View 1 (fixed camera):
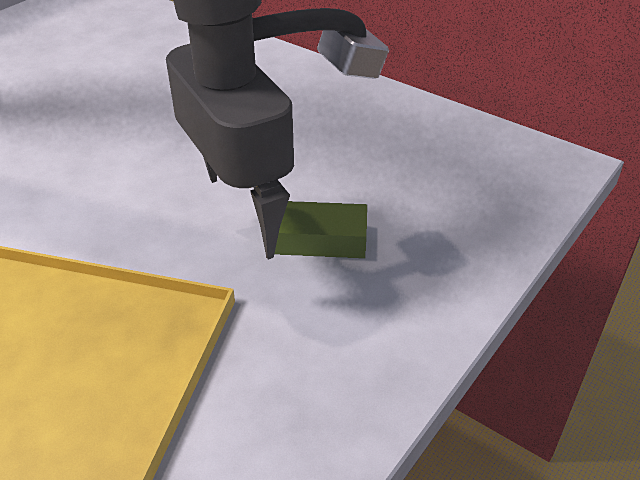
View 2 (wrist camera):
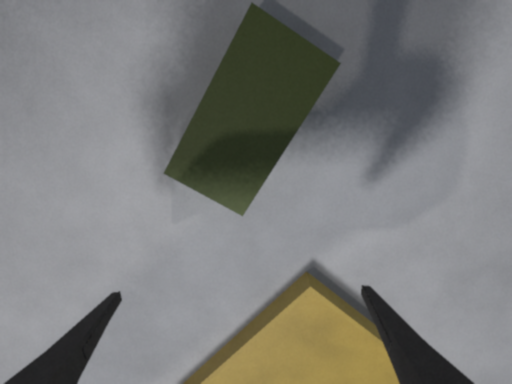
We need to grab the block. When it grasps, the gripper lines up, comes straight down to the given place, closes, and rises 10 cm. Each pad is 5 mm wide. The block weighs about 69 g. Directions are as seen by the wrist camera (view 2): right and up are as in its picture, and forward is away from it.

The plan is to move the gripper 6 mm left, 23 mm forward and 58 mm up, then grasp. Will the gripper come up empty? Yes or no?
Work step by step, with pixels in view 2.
Open fingertips: [128, 163] and [332, 157]
Their height above the table: 7 mm
Way in: clear.
The fingers overlap it by 17 mm from their tips.
Width at the pads: 49 mm
Once gripped, the pads press on it about 15° from head-on.
Weight: about 69 g
Center of mass: [247, 118], 26 mm horizontally from the middle of where it's gripped
The pads can hold that.
Answer: No

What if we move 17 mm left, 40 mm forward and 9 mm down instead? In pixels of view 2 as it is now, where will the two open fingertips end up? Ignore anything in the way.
[122, 287] and [305, 282]

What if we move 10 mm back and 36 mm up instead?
[109, 212] and [370, 205]
